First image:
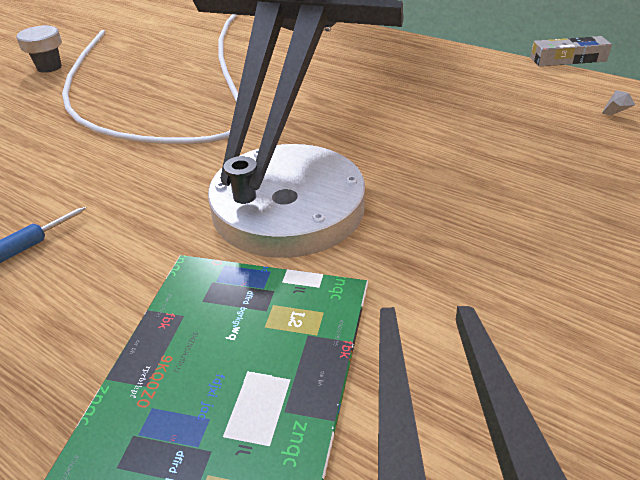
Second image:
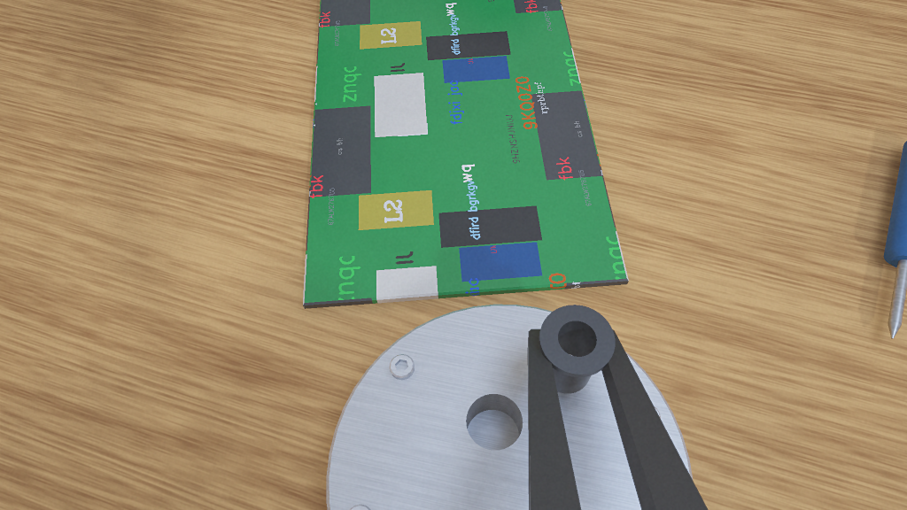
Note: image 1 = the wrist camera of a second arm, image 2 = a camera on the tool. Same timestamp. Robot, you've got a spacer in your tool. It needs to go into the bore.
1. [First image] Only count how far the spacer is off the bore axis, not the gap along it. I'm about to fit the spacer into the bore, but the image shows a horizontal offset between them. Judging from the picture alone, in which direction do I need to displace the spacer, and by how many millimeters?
Right, 22.2 mm.
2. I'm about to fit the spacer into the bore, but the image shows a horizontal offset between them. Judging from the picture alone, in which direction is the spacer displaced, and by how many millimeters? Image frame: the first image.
Left, 22.2 mm.
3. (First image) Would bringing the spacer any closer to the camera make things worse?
Yes
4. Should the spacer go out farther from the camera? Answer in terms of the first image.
Yes
